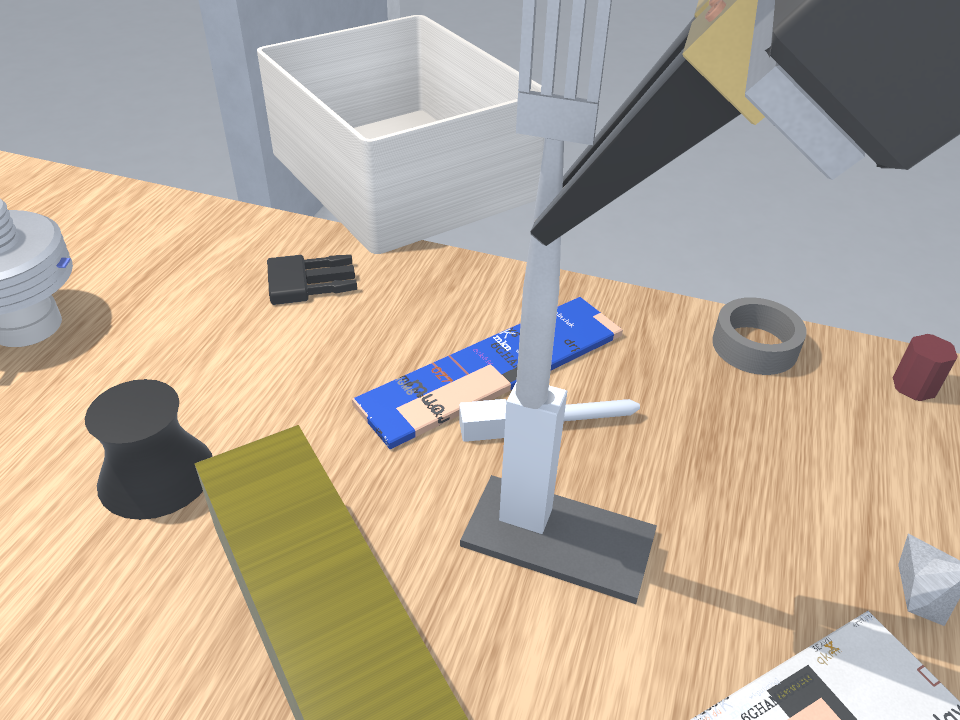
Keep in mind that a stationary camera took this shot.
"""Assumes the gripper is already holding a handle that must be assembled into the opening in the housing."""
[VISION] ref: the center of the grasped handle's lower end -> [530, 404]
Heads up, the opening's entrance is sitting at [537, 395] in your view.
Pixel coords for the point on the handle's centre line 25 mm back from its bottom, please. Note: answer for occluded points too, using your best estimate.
[536, 342]
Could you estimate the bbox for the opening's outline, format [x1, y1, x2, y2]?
[519, 385, 554, 404]
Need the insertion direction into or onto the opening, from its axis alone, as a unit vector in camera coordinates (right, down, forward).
[-0.02, 0.74, 0.67]
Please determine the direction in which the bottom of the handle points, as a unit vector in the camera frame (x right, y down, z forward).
[-0.02, 0.74, 0.67]
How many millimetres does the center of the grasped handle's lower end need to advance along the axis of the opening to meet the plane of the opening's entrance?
0.1 mm
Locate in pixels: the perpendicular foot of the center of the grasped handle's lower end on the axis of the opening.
[537, 394]
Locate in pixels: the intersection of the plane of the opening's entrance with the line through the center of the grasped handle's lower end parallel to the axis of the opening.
[530, 404]
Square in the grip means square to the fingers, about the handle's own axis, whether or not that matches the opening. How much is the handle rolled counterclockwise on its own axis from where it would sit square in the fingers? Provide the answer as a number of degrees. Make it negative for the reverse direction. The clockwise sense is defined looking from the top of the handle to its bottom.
0
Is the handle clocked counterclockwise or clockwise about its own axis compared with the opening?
Counterclockwise
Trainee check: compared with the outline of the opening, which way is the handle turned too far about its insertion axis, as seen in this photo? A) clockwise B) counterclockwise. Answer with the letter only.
B
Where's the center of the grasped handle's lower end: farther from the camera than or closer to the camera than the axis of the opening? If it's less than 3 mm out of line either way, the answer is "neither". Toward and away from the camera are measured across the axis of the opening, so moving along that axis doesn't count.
Closer
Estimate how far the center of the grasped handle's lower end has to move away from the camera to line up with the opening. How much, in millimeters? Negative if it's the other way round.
4.6
